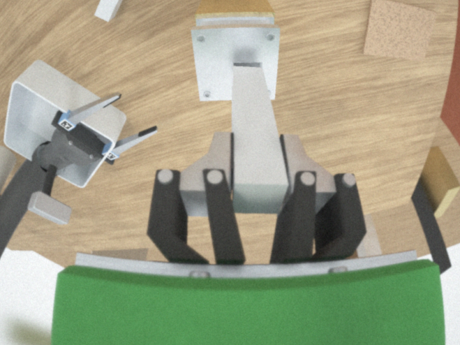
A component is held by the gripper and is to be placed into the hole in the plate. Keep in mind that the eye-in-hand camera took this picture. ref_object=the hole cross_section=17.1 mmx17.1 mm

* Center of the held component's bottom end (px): (246, 79)
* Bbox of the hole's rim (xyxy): [233, 63, 261, 86]
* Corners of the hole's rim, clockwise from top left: (233, 63), (261, 63), (260, 86), (233, 86)
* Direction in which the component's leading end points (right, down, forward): [0.01, -0.74, 0.67]
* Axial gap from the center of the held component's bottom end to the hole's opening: 14 mm
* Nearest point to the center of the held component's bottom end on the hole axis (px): (248, 86)
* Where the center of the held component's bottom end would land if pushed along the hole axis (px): (245, 68)
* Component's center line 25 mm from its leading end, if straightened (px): (249, 104)
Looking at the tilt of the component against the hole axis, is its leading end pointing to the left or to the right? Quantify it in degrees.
Left, 1°
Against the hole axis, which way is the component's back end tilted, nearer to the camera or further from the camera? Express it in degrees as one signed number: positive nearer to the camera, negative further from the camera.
3
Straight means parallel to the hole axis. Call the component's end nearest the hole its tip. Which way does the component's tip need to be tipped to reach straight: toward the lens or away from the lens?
Toward the lens, by 3°.
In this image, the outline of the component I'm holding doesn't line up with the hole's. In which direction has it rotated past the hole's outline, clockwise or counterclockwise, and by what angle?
Clockwise, 4°.
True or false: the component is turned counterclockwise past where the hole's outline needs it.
False
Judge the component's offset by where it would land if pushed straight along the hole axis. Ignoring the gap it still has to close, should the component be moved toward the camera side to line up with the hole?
No
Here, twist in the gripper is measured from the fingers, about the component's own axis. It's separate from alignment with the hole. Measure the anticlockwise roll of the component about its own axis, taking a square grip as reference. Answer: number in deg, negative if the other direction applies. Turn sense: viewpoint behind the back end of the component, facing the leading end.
0
